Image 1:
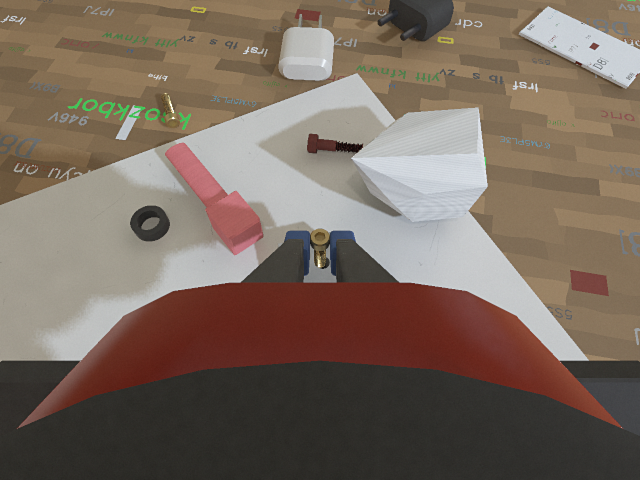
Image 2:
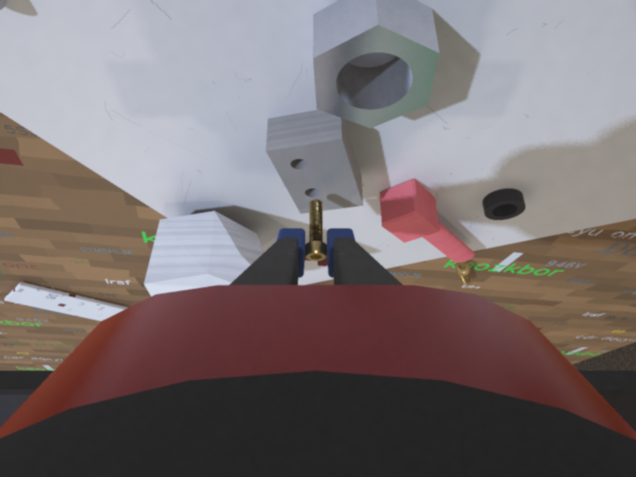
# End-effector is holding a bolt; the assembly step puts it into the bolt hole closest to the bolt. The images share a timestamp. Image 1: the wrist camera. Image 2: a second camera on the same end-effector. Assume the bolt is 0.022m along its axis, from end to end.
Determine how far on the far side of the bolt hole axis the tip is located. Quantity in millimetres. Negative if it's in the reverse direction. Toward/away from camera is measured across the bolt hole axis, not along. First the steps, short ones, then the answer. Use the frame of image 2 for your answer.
Image 2: tip at [316, 202], bolt hole at [312, 192]
Image 1: tip at [319, 262], bolt hole at [322, 262]
Let g be the gap along the axis, d the offset away from image 2's camera, and s the offset to the right in image 2
s ≈ 1.2 mm
In image 2 it looks 3.5 mm out along the axis: 0.84 g + 0.55 d = 3.5
In image 1 it looks -0.1 mm out along the axis: 0.43 g + 0.9 d - 0.01 s = -0.1
Solving: g = 6.2 mm, d = -3.0 mm
Final answer: -3.0
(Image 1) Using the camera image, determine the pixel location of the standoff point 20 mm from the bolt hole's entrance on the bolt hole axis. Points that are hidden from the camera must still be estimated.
[323, 240]
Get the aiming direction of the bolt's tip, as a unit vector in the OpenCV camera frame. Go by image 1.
[0.00, 0.48, 0.88]
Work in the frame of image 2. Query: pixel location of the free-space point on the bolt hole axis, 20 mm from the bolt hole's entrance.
[312, 239]
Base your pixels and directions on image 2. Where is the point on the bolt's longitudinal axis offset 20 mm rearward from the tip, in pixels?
[316, 250]
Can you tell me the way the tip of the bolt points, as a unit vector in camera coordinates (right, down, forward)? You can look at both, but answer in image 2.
[0.00, -0.89, 0.46]
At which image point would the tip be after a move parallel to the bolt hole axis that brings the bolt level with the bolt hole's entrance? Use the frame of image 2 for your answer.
[316, 188]
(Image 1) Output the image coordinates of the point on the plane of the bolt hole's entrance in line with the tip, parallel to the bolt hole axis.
[319, 268]
